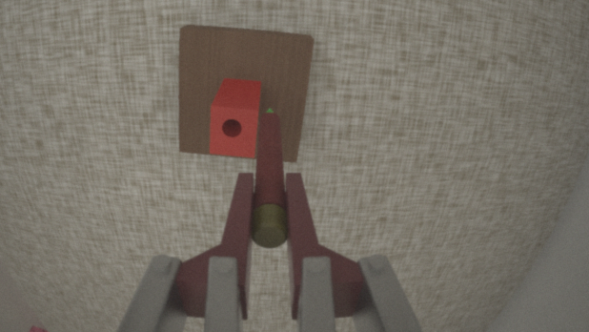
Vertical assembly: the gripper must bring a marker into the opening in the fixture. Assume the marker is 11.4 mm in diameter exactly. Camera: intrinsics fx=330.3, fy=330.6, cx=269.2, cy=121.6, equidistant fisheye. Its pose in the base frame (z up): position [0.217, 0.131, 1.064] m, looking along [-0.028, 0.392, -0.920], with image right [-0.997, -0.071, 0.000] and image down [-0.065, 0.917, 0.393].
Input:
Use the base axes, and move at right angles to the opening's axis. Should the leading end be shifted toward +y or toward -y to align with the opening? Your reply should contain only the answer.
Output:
+y

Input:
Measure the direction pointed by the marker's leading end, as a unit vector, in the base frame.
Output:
[0.00, 0.00, -1.00]
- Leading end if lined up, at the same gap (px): [230, 133]
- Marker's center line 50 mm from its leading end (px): [269, 148]
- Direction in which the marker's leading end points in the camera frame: [0.00, -0.39, 0.92]

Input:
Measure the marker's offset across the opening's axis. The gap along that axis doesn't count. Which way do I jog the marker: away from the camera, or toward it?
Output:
away

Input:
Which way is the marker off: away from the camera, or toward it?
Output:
toward

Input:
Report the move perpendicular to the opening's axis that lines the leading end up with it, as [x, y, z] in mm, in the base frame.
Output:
[23.3, 17.8, 0.0]

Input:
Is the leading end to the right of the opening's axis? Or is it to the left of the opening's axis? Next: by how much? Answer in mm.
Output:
Right, 21.7 mm

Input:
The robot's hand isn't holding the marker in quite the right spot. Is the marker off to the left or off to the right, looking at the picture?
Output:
It's off to the right.

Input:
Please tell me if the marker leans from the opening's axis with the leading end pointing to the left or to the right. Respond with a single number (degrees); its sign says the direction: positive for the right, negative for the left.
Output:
0
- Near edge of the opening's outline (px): [232, 119]
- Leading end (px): [269, 109]
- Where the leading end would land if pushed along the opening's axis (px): [269, 104]
